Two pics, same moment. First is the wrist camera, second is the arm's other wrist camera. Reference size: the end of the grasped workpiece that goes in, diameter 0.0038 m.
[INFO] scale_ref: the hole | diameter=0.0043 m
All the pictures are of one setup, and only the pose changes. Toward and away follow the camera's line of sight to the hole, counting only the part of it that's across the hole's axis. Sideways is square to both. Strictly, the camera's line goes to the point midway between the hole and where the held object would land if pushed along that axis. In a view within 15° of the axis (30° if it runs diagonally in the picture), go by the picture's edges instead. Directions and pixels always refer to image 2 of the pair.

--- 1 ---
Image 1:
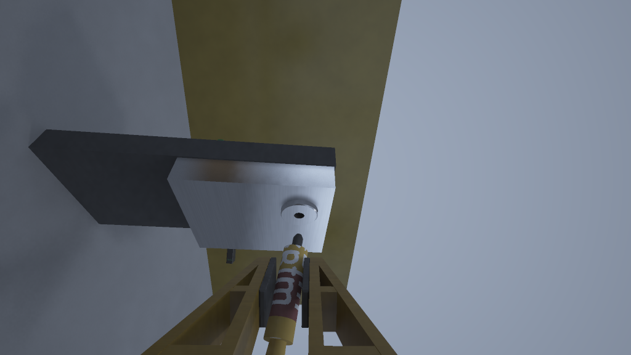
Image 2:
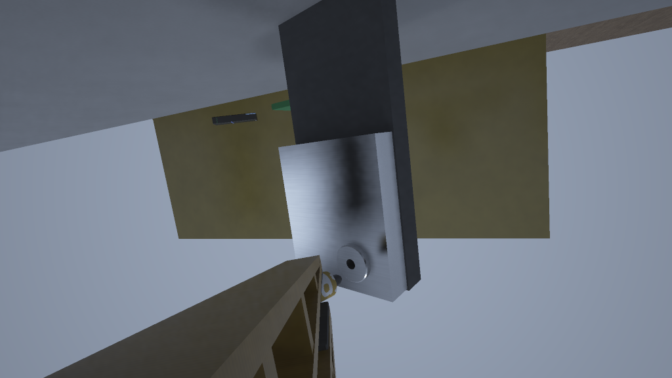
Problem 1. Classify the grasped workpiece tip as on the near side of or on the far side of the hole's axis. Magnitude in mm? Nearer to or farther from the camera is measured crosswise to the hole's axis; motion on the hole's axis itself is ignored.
2.9 mm to the near side
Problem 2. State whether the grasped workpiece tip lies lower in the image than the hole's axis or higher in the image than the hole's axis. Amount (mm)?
2.2 mm lower
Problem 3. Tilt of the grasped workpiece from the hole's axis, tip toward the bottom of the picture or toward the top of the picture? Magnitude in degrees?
6° down
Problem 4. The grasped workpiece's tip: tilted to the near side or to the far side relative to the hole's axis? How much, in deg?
4° to the far side
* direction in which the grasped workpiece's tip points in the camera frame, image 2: [0.66, -0.07, 0.75]
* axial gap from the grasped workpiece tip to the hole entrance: 11.2 mm

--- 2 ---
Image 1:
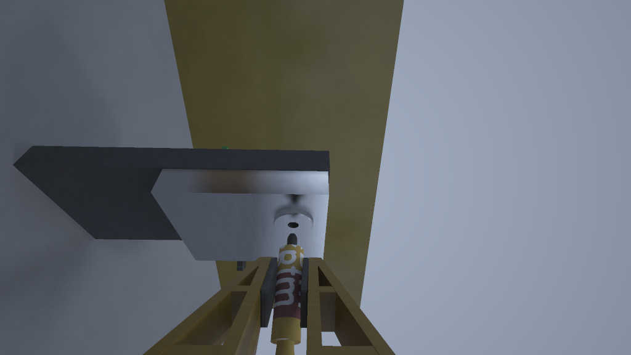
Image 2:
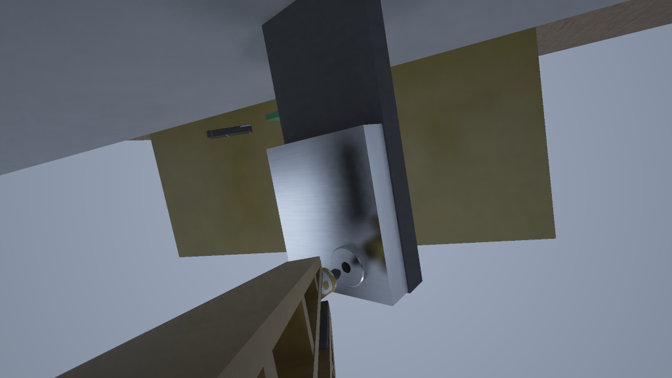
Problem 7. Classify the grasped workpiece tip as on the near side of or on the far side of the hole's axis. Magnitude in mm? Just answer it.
0.0 mm
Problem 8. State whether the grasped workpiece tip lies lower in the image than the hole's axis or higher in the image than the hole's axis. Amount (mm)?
0.0 mm
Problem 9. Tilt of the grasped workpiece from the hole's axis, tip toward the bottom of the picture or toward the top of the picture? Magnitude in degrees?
0°
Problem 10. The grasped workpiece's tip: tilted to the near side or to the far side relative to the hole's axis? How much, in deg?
0°
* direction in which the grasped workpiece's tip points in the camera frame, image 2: [0.64, -0.20, 0.74]
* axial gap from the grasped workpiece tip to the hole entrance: 4.3 mm

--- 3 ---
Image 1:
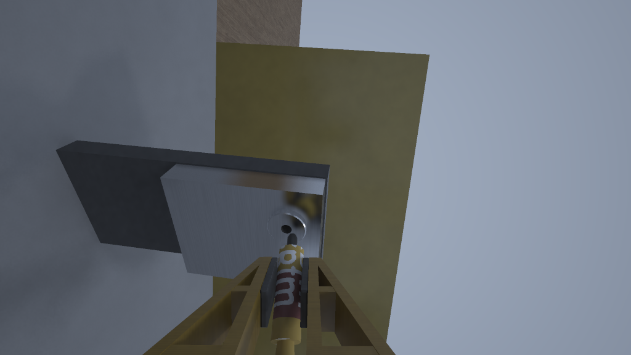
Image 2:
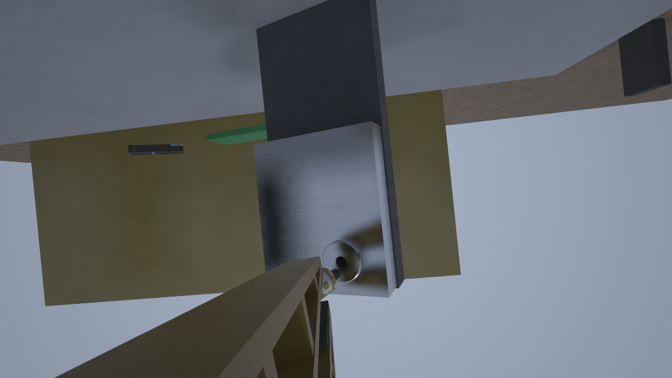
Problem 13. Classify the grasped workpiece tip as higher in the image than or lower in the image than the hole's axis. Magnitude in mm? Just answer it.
3.0 mm lower
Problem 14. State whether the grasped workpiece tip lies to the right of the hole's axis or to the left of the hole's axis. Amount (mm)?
0.2 mm right
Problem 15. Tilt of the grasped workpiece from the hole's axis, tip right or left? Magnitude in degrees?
16° right
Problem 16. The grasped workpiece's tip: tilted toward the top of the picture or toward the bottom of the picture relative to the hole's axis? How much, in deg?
9° up
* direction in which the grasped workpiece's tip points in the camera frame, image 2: [0.64, -0.20, 0.74]
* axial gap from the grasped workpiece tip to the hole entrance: 2.5 mm

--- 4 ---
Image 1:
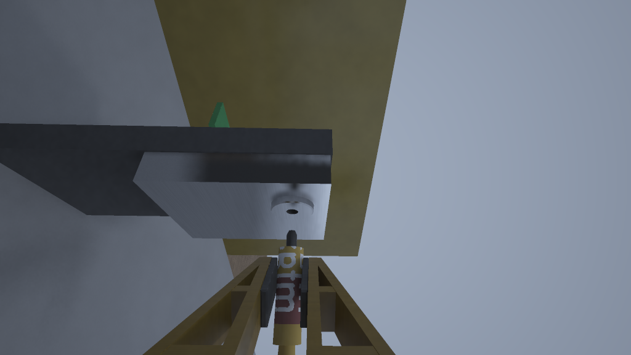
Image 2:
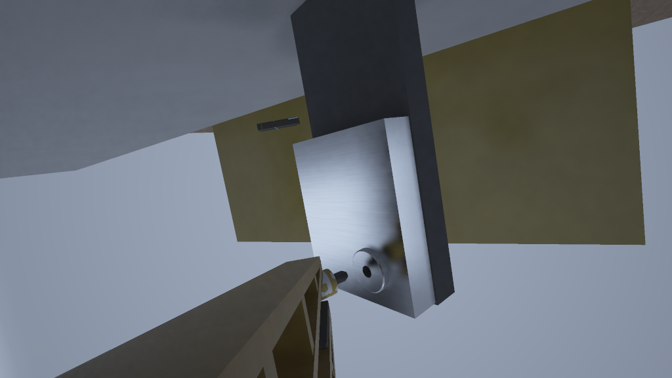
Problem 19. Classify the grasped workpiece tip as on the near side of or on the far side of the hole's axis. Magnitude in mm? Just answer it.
4.3 mm to the far side
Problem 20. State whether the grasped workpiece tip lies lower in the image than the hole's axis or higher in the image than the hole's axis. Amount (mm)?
2.3 mm higher
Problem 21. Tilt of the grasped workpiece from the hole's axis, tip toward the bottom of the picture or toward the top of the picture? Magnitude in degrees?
3° down
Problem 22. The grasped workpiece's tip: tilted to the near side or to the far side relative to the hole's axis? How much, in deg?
5° to the near side
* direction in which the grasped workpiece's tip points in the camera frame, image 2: [0.83, -0.20, 0.52]
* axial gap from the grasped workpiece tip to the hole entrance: 5.3 mm
